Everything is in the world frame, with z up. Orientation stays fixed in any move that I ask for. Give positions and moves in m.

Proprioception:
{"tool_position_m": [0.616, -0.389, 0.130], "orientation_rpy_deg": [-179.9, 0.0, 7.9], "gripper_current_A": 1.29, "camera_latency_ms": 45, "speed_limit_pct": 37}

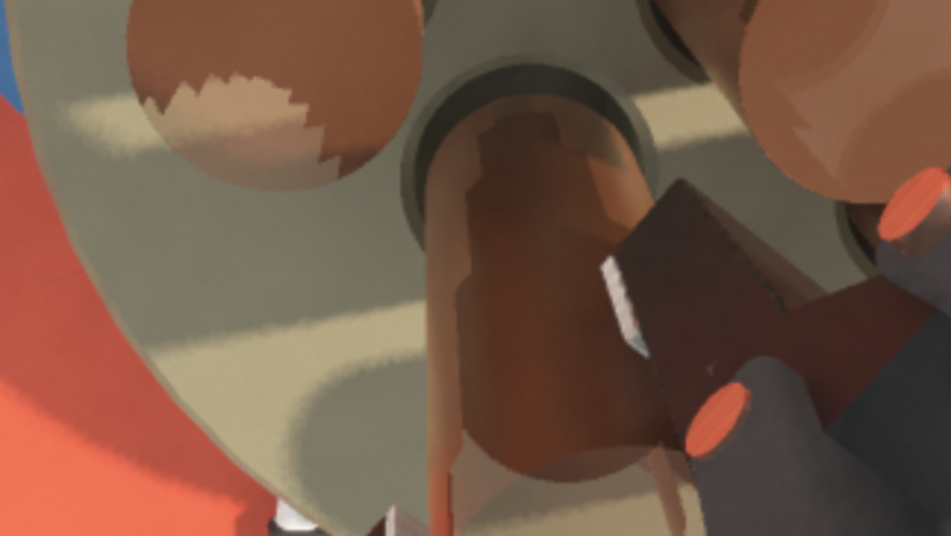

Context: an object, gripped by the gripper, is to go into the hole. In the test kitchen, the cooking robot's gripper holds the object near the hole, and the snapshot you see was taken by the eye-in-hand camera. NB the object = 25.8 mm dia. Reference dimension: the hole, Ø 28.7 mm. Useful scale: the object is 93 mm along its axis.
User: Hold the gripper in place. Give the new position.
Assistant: [0.616, -0.389, 0.130]
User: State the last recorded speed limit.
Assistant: 37%
